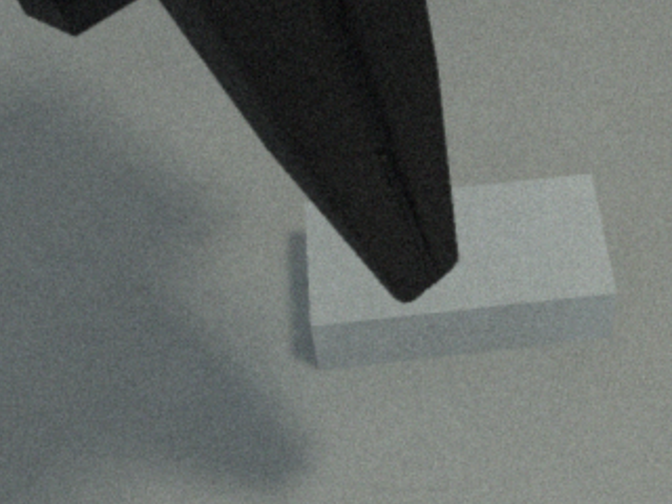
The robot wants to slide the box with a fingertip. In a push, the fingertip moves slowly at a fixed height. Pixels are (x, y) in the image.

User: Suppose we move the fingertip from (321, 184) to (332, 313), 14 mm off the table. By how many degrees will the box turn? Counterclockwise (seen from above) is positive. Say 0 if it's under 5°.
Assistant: 32
